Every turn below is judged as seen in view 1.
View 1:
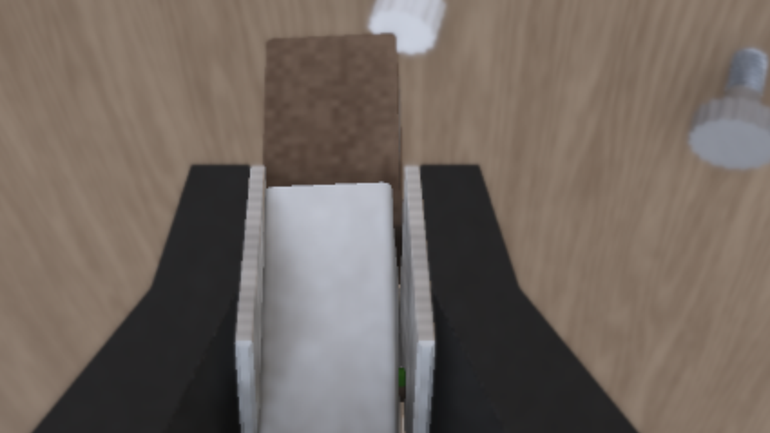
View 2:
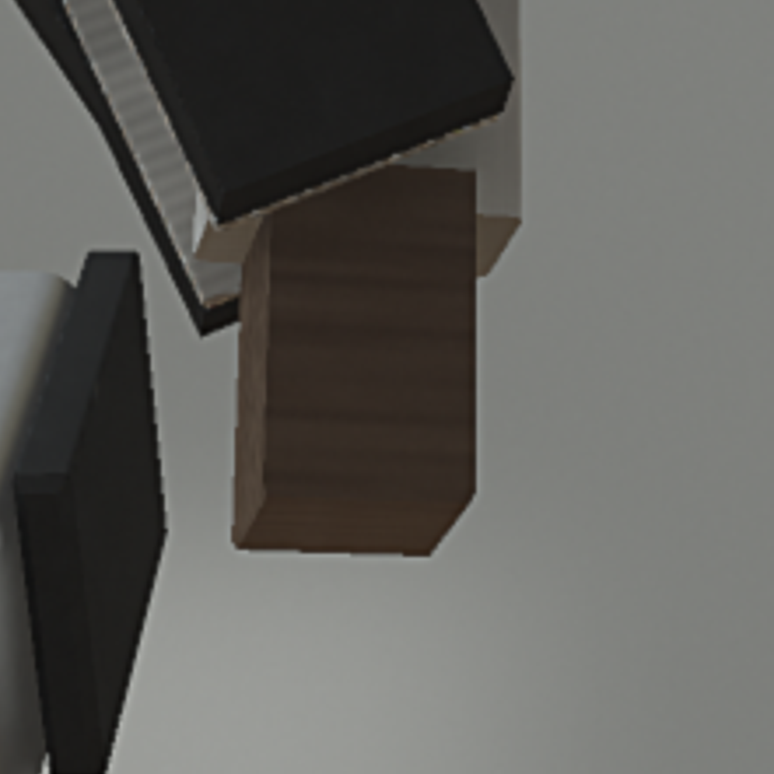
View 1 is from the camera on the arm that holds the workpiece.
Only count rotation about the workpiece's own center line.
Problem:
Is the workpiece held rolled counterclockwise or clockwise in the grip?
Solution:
counterclockwise
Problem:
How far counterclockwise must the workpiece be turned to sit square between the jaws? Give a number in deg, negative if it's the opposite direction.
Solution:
-5
